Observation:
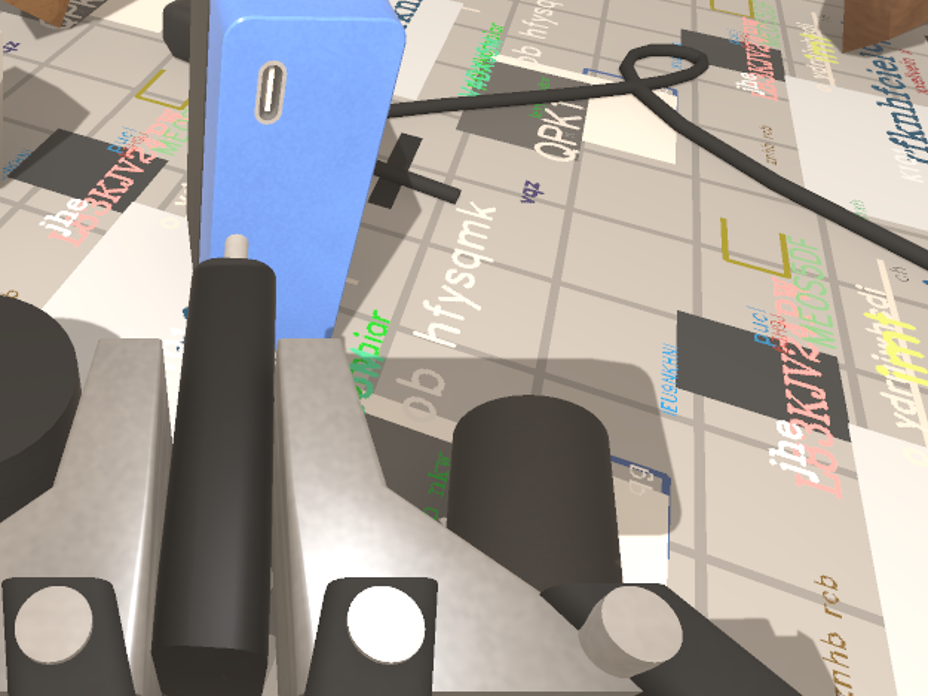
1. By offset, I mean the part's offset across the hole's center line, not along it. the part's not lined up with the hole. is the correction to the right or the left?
to the right
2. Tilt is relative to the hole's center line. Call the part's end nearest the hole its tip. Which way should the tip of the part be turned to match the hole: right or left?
Left
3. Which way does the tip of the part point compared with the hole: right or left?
Right
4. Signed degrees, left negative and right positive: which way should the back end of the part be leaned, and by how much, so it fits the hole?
+9°
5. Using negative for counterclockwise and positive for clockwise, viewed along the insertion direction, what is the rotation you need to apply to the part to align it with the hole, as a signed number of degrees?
+3°
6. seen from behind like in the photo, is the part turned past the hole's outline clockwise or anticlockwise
anticlockwise
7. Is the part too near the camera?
Yes
